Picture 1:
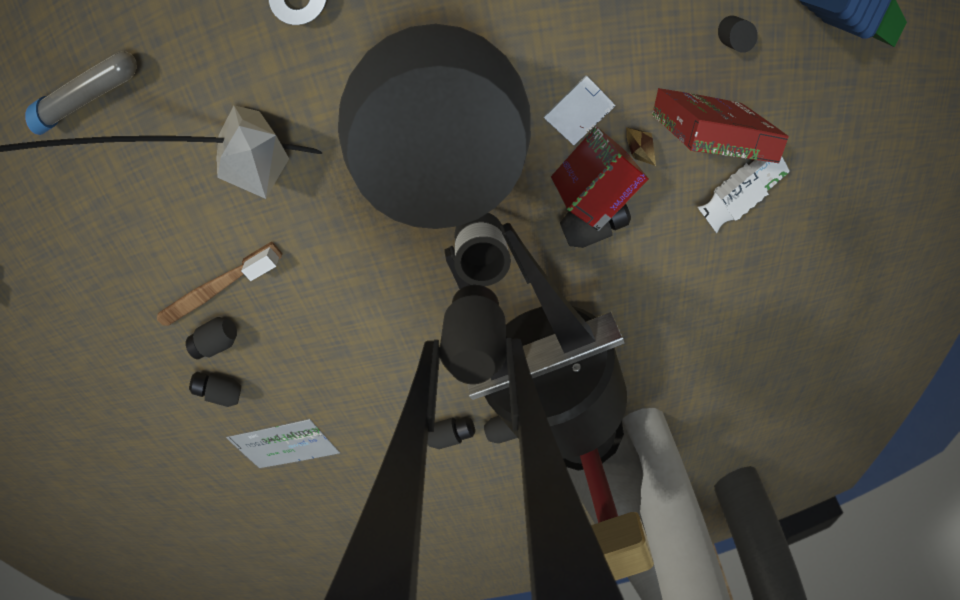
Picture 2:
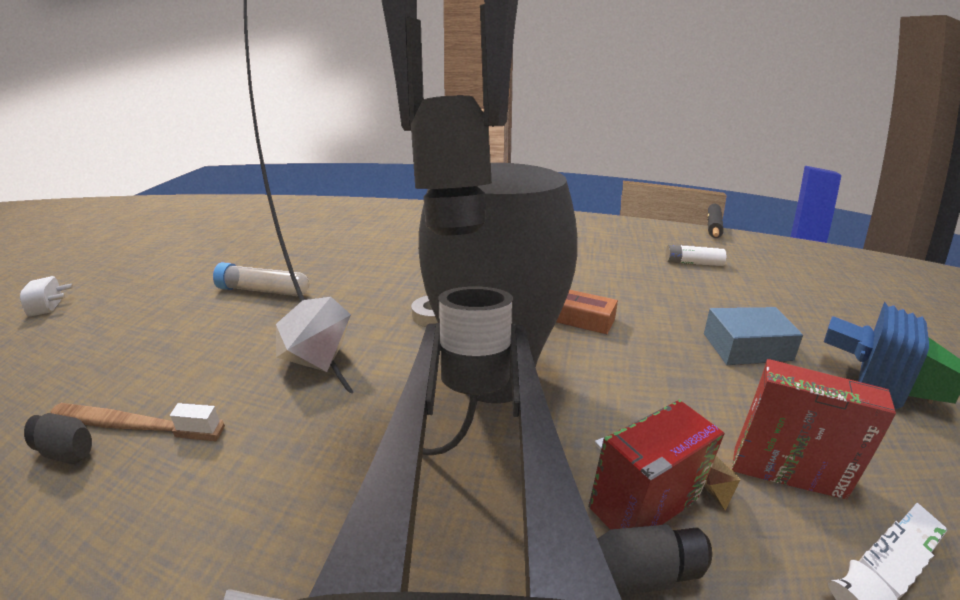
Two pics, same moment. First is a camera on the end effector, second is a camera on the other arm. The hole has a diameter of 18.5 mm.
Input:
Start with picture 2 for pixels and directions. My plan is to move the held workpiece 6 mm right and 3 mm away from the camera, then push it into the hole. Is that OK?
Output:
Not yet. Swing the held workpiece's back end 4° right, pivoting on its tip. Then make that move, and guide it straight in.
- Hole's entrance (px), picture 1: x=482, y=262
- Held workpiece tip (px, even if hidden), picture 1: x=475, y=301
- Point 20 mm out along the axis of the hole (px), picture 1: x=485, y=286
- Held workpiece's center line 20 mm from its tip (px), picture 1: x=474, y=331
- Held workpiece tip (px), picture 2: x=456, y=231
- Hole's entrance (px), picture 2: x=475, y=297
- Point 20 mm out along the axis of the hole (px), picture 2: x=476, y=235
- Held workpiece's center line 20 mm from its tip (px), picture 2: x=452, y=165
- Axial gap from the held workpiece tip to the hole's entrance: 22 mm
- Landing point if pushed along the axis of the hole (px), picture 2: x=456, y=300
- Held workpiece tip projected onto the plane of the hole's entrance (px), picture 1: x=473, y=273
